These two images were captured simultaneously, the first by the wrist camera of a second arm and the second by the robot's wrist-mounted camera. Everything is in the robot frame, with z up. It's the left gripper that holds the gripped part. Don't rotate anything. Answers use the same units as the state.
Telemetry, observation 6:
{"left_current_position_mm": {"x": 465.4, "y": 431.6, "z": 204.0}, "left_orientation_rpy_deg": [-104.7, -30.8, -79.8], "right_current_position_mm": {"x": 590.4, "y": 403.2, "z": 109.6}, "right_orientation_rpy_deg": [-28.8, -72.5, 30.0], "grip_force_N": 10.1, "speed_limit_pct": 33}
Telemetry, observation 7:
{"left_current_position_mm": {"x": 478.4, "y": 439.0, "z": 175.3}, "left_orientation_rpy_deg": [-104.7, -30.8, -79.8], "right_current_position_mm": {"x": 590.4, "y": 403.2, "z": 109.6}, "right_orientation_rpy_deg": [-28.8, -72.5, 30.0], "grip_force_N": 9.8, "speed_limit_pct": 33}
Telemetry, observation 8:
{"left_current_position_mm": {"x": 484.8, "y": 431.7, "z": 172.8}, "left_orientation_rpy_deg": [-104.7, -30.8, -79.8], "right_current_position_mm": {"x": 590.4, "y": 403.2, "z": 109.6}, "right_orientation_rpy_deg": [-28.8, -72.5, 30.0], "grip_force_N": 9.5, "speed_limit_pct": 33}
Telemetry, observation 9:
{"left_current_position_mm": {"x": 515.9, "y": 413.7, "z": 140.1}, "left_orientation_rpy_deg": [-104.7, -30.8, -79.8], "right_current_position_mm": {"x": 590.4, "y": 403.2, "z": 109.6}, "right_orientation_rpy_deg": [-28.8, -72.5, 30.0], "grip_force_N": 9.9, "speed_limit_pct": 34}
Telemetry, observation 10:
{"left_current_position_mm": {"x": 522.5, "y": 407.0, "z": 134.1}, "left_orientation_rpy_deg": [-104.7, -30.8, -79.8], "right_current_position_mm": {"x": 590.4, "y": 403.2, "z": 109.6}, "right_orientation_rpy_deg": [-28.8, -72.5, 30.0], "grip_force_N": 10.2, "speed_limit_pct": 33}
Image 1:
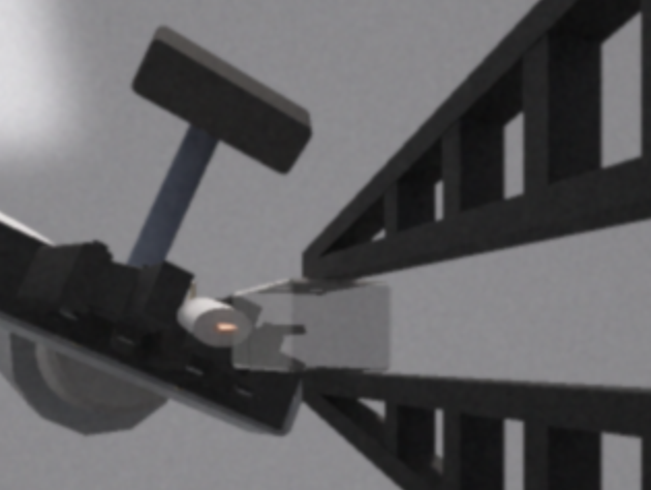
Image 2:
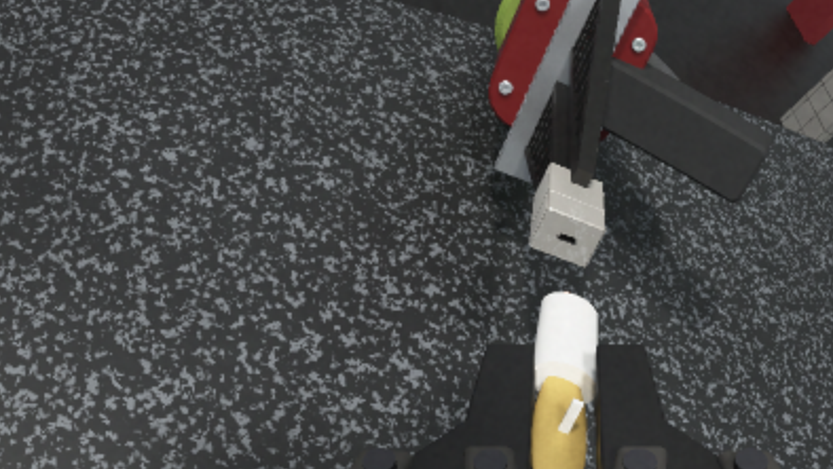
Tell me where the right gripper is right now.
{"x": 590.4, "y": 403.2, "z": 109.6}
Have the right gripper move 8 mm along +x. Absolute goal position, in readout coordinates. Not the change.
{"x": 598.4, "y": 403.2, "z": 109.6}
